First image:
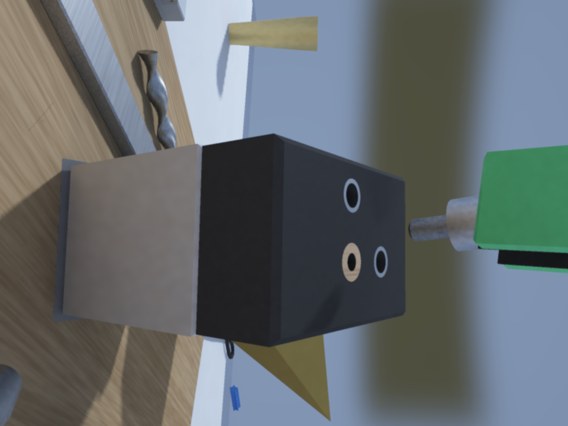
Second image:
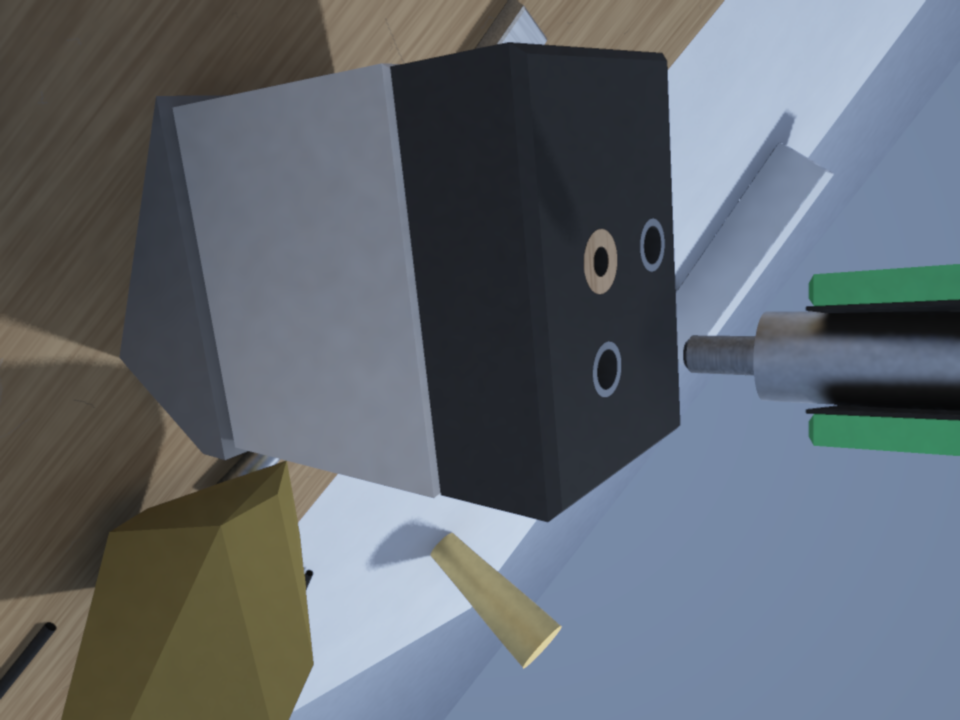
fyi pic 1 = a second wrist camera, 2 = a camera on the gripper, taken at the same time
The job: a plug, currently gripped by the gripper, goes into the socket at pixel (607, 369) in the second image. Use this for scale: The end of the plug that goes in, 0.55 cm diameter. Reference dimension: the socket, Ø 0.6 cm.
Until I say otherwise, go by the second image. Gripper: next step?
Swing the plug's rear end 3° toward the bottom of the picture and 5° to the near side, pivoting on its tip. Move the plug 3.3 mm toward the bottom of the picture and 7.3 mm to the near side. Then push it straight in.

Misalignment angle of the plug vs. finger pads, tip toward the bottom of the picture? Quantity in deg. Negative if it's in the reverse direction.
-2

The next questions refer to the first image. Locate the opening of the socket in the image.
(380, 261)

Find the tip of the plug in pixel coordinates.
(411, 230)

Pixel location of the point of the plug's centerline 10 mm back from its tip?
(451, 225)

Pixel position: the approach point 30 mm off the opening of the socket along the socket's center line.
(504, 265)

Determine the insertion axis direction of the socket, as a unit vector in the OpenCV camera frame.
[-0.80, 0.04, 0.60]

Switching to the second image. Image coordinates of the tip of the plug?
(687, 353)

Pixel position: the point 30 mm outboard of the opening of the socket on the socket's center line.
(823, 391)

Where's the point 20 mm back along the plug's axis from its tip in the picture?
(835, 358)

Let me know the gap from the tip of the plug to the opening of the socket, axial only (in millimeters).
8.8 mm

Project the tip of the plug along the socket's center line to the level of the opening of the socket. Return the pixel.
(633, 349)

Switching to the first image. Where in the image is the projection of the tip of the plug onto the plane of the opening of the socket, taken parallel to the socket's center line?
(379, 231)

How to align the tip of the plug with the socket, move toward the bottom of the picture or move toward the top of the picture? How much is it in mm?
down, 8.0 mm

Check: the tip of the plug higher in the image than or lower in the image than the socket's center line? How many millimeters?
higher, 8.0 mm
